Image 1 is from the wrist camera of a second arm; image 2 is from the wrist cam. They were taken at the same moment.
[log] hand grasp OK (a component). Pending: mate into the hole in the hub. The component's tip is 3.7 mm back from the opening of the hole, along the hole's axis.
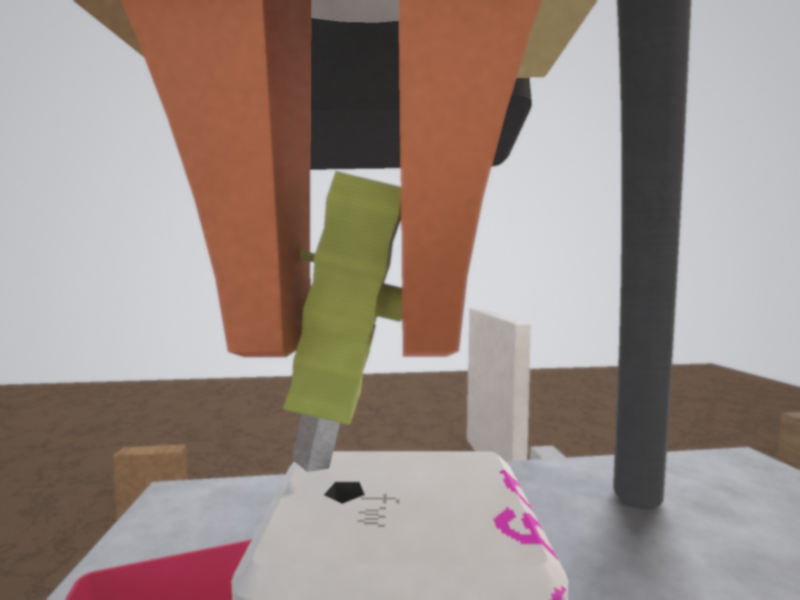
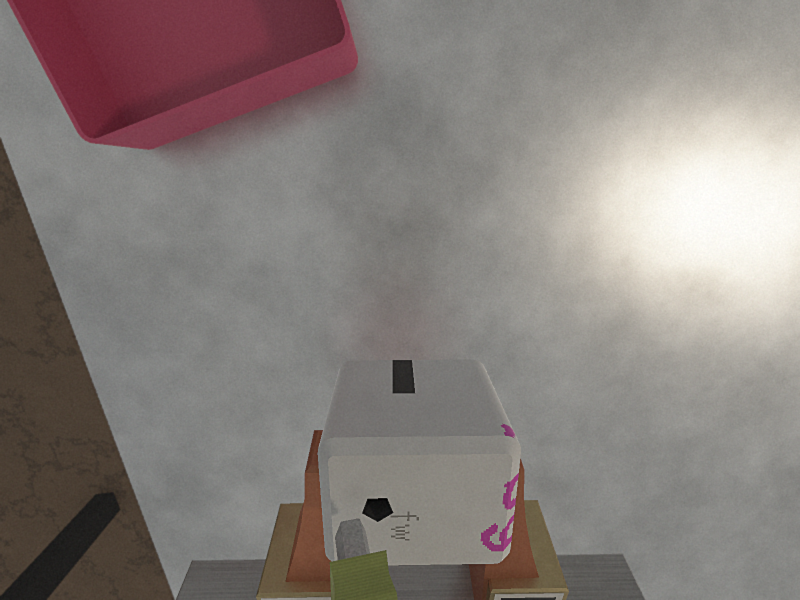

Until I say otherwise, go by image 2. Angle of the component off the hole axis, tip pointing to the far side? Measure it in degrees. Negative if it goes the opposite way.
-1.8

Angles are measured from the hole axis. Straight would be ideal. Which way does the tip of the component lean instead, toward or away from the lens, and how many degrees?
Toward the lens, 1.8°

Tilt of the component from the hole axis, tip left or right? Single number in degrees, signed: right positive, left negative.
-13.6

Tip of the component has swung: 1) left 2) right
1

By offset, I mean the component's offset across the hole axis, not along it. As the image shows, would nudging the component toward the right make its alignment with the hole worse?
No

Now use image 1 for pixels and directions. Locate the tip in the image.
[311, 461]

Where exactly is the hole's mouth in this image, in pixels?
[345, 491]

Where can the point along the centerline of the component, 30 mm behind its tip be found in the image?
[367, 211]

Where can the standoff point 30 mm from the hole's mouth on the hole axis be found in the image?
[341, 238]

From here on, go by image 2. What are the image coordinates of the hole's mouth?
[377, 509]

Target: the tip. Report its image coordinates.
[350, 529]

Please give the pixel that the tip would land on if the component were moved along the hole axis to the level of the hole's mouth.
[352, 509]

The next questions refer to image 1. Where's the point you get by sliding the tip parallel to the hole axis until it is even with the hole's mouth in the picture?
[312, 490]

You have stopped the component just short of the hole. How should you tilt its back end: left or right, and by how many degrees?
Left, 12.7°
